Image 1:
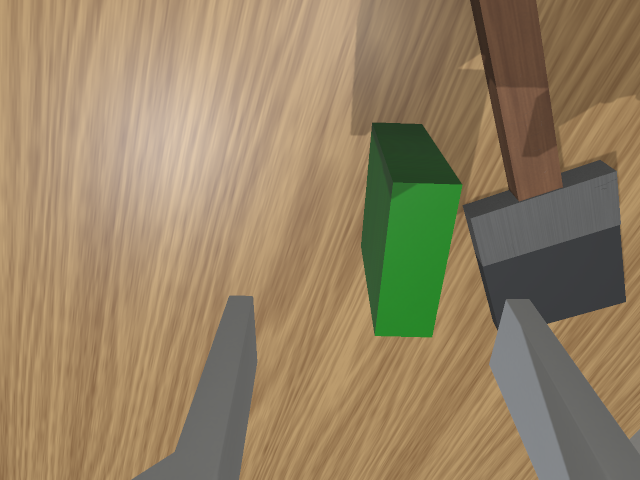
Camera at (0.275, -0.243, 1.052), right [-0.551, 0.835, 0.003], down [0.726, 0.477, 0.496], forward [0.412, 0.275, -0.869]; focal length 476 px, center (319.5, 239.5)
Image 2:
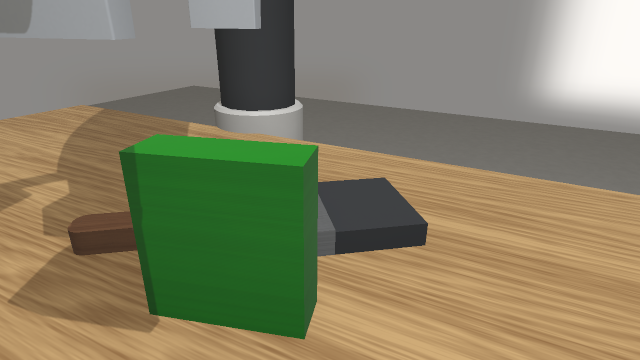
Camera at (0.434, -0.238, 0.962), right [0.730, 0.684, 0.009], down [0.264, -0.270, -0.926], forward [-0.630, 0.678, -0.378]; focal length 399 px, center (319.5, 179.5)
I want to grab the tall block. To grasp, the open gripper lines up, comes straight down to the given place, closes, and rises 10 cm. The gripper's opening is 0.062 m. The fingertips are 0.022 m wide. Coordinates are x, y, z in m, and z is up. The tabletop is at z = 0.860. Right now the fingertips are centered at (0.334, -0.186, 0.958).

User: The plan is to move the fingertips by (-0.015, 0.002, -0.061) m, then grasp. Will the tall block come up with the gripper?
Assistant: Yes.

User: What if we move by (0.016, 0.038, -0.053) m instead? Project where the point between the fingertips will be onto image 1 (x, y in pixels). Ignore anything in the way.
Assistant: (415, 310)

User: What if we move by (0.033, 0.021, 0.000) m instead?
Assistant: (365, 434)

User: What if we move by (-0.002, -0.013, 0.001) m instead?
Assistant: (339, 309)

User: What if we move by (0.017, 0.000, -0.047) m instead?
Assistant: (333, 275)

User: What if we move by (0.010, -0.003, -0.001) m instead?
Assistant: (344, 348)

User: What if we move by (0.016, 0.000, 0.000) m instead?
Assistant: (340, 370)
